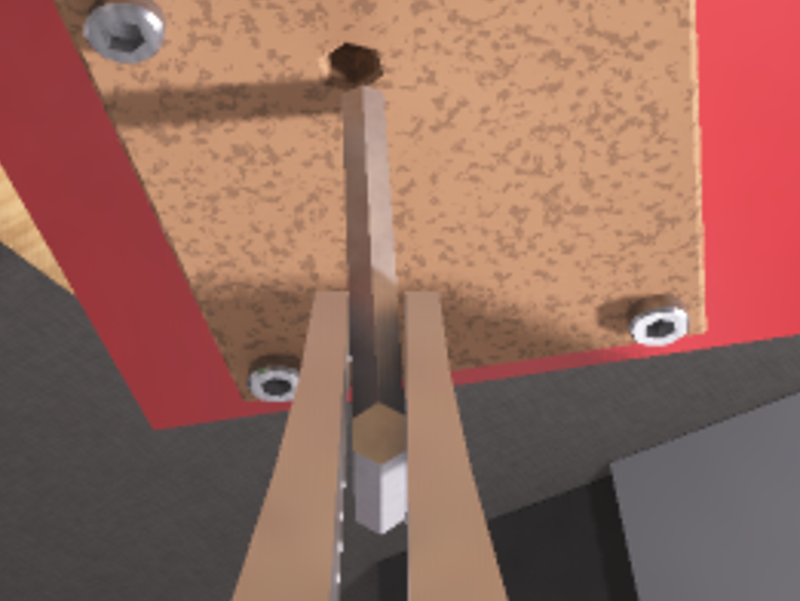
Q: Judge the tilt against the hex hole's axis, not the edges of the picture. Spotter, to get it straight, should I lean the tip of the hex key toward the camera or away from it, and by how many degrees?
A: Away from the camera, 9°
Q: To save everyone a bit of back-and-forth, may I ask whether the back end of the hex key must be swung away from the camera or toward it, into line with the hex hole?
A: Toward
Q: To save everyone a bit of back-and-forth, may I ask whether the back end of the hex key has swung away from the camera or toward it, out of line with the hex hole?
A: Away
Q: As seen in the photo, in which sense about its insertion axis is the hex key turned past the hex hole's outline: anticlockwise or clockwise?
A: clockwise
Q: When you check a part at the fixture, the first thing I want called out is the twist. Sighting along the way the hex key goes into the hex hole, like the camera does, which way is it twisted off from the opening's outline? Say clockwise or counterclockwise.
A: clockwise
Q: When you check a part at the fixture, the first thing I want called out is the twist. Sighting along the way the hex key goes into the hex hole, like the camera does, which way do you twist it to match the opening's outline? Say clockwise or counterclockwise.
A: counterclockwise
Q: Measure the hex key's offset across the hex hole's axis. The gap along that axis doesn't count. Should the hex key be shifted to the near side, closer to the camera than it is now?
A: Yes
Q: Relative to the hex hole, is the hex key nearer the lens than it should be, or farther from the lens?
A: Farther
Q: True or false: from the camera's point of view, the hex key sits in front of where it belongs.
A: False
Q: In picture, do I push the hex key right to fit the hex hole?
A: No
